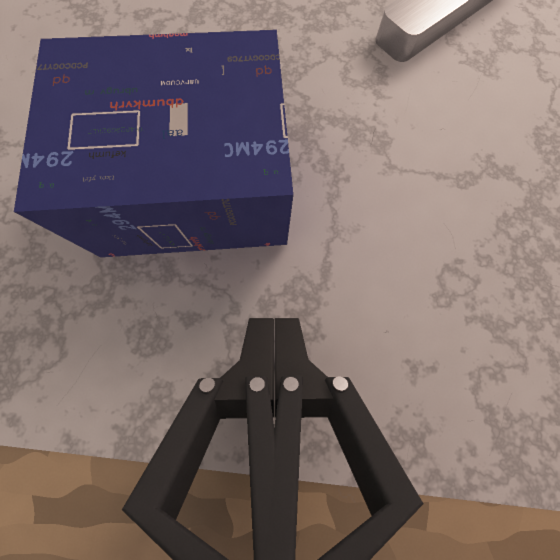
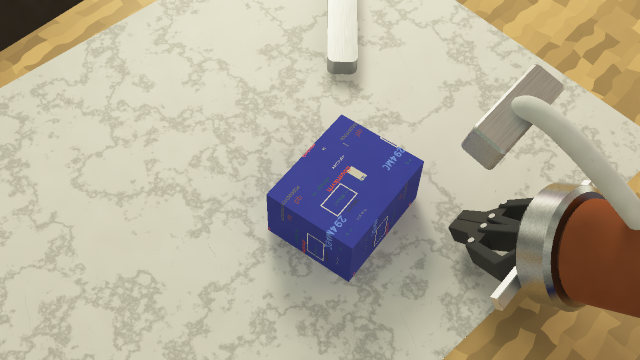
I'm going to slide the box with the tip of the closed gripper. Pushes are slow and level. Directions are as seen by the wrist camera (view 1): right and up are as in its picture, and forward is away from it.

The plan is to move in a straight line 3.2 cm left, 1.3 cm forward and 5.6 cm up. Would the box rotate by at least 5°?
No
